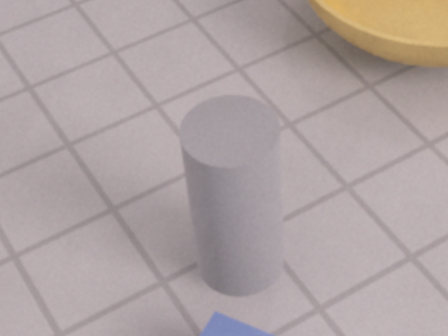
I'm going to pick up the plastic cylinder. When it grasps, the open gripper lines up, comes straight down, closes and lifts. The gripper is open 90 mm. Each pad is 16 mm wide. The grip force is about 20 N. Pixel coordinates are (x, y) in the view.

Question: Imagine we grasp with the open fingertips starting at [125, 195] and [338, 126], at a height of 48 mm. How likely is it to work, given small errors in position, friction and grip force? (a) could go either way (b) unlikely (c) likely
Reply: a
